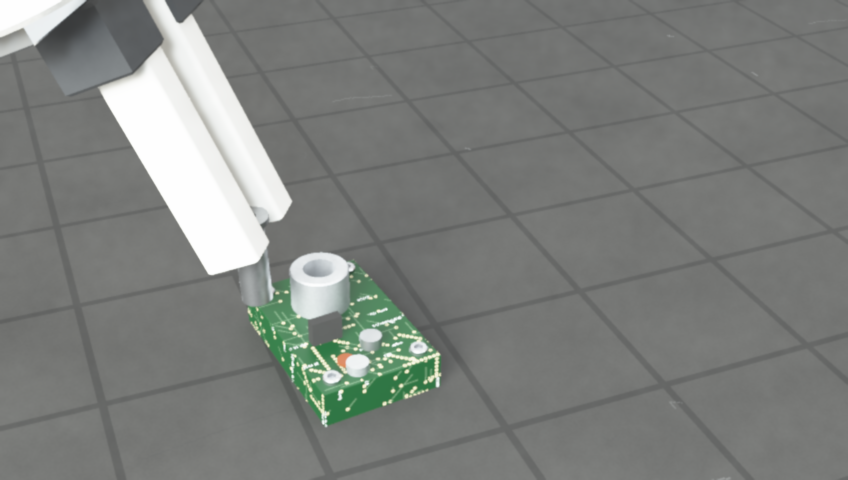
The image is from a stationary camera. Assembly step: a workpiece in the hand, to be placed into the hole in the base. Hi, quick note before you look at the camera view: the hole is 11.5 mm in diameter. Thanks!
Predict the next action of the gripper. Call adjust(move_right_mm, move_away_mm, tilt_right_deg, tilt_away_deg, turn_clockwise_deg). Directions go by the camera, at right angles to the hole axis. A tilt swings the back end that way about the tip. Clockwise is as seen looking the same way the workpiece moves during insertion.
adjust(21.4, 17.3, 2, 0, 0)
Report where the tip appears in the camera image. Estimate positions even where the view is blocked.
(257, 297)
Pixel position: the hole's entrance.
(319, 268)
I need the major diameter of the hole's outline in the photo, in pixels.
33 px
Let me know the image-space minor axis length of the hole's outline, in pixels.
18 px
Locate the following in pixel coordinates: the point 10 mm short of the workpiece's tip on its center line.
(254, 272)
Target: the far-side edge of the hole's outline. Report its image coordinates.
(318, 259)
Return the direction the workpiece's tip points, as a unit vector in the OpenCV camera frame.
[0.02, 0.84, 0.54]
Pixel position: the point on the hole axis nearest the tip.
(319, 264)
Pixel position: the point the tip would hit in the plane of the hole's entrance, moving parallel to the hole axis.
(257, 301)
